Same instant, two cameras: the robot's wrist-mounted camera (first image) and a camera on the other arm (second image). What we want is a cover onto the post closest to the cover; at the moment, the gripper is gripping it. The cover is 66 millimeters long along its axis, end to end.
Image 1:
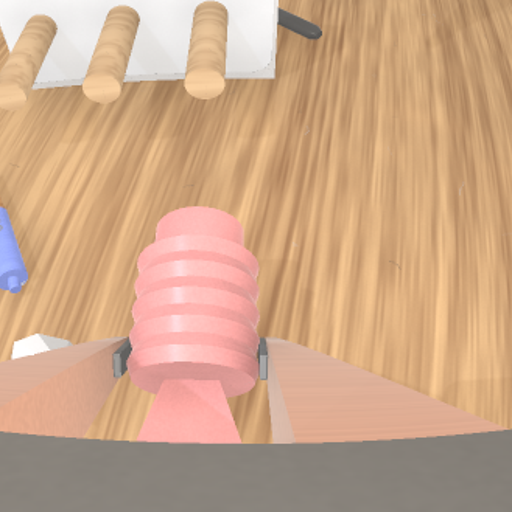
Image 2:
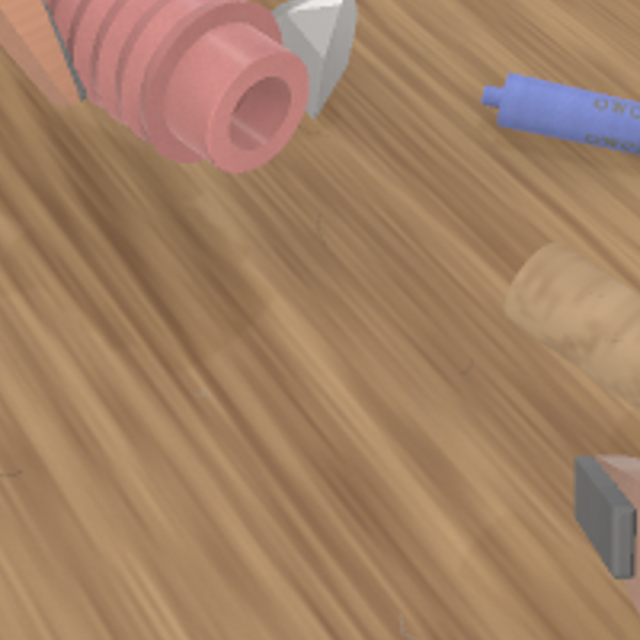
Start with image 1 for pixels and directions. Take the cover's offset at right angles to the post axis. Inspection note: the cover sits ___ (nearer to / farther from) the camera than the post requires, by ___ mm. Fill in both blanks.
Farther from, 2 mm
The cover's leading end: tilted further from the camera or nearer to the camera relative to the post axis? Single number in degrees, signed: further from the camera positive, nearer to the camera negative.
0
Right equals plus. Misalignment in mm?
2 mm
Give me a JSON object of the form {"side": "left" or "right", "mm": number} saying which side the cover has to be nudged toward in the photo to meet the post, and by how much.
{"side": "left", "mm": 2}
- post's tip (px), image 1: [204, 84]
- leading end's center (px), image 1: [200, 232]
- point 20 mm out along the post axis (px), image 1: [201, 117]
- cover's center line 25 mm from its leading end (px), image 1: [196, 303]
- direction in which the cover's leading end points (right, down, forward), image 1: [0.00, -0.87, 0.49]
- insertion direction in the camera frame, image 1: [0.00, -0.87, 0.49]
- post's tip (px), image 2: [535, 281]
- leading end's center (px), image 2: [260, 114]
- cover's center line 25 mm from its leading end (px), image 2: [180, 58]
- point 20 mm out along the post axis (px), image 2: [451, 224]
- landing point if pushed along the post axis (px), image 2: [526, 297]
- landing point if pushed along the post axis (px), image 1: [209, 88]
